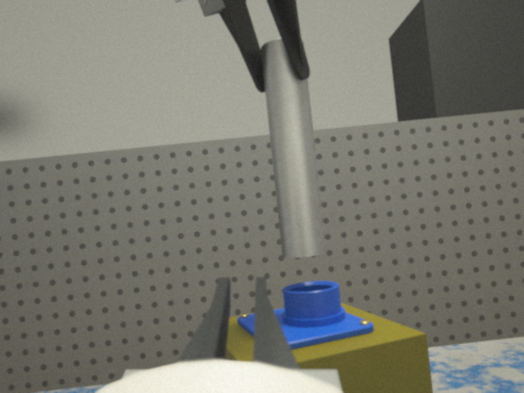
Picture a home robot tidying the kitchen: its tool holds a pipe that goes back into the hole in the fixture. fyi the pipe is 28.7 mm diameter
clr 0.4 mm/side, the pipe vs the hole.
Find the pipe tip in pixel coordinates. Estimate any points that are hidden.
[304, 254]

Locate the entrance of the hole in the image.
[310, 286]

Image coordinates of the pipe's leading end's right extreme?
[326, 252]

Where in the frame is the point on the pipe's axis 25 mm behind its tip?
[300, 216]

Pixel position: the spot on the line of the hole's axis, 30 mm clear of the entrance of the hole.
[305, 240]

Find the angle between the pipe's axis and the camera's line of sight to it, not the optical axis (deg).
83

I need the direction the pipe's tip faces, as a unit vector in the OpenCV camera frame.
[0.10, 0.99, -0.02]

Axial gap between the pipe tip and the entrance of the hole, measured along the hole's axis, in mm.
21 mm

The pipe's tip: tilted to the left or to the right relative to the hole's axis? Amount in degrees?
0°

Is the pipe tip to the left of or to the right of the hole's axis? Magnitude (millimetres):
2 mm left

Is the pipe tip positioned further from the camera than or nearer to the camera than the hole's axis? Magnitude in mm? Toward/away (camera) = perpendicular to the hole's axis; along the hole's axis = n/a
Unclear from this view: probably between 3 mm nearer and 11 mm further. A closer look or another angle would help.

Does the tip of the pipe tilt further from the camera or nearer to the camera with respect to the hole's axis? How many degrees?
0°
